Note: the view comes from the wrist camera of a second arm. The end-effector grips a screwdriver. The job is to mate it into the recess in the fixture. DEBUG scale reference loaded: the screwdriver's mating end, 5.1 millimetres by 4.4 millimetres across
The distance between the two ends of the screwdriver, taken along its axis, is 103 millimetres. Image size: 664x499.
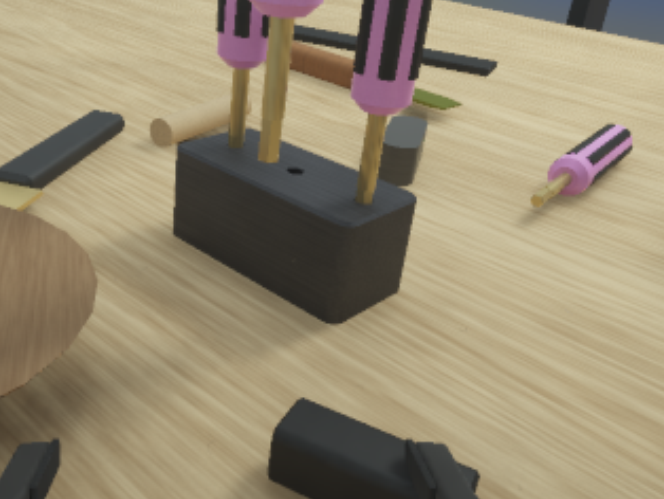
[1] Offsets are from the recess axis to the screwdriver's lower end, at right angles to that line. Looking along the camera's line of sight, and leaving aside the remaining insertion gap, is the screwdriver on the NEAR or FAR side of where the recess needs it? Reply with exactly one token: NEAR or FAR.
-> NEAR

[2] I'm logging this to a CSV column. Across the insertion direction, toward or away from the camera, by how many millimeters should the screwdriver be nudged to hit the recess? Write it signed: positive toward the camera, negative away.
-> -52

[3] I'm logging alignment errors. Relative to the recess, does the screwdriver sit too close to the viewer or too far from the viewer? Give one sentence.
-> It sits too close to the viewer.

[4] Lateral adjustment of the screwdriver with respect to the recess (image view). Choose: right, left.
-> Right

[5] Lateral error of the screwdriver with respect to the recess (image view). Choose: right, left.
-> Left
